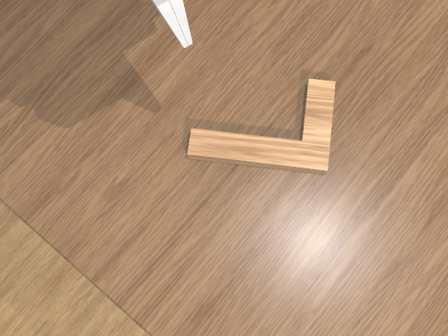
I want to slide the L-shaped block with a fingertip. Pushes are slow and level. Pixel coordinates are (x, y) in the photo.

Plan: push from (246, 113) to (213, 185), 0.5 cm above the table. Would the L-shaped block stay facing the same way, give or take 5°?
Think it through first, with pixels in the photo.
In the photo, it goes mostly down.
The center of mass is at (278, 138).
The push's line passes left of the center of mass.
Pushing down, left of the center of mass, turns it counterclockwise.
Answer: No
